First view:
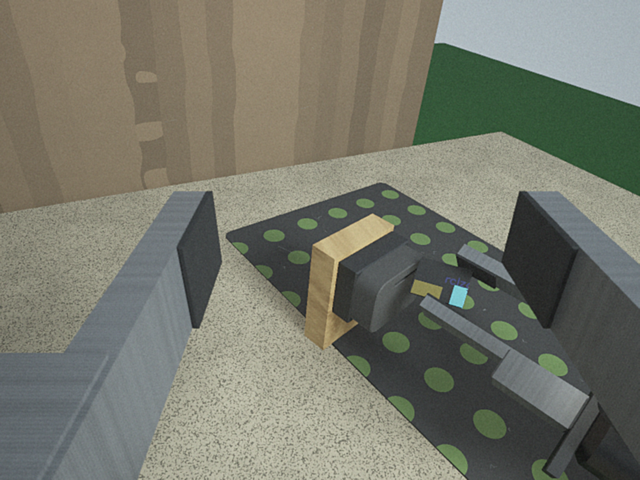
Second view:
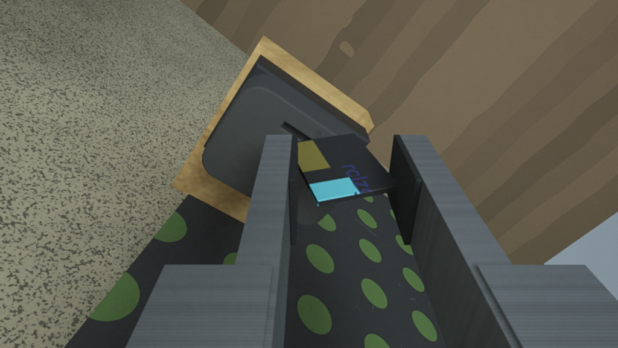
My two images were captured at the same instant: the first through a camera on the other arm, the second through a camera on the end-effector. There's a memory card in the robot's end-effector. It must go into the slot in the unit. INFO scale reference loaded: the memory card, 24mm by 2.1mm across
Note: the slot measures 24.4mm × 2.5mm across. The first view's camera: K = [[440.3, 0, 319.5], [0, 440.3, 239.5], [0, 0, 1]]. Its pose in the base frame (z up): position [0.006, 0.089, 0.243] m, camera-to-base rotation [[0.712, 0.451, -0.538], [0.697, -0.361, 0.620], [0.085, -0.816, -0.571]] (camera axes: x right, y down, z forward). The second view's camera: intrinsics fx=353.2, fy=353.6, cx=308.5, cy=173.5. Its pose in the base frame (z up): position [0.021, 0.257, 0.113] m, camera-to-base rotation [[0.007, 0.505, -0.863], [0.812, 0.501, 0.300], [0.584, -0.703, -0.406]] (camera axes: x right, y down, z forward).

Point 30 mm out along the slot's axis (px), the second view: [312, 188]
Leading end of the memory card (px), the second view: [321, 140]
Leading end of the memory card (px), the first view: [415, 274]
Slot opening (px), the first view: [406, 277]
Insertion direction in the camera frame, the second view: [-0.01, -0.50, 0.86]

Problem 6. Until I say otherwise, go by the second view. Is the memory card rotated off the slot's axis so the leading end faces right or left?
Left

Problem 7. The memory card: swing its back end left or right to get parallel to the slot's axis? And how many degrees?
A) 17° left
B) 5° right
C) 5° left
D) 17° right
A
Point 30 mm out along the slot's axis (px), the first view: [447, 302]

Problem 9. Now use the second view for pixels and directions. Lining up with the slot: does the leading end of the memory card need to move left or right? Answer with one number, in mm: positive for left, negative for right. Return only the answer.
3.5

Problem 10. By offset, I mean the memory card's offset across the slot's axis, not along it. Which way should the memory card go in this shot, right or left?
It should go left.
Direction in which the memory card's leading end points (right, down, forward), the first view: [-0.89, -0.24, 0.40]
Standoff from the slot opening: 4.9 mm
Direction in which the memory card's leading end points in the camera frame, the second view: [-0.30, -0.55, 0.78]

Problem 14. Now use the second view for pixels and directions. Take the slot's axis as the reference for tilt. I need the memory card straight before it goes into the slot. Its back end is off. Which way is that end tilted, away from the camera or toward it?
Away from the camera.

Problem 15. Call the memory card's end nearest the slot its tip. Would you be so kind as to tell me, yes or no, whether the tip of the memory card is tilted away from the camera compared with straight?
No
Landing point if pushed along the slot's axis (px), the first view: [408, 270]
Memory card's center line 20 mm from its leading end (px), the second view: [343, 172]
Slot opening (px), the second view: [311, 143]

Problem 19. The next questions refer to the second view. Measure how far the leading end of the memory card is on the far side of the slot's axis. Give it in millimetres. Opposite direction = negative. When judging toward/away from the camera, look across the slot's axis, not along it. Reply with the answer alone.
-3.4

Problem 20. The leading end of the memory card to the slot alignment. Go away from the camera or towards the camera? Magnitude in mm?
3.4 mm away

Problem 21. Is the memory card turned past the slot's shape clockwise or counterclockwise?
counterclockwise

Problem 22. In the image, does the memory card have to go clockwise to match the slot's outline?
Yes.
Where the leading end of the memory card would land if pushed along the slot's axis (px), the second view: [320, 134]
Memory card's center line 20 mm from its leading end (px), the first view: [447, 283]
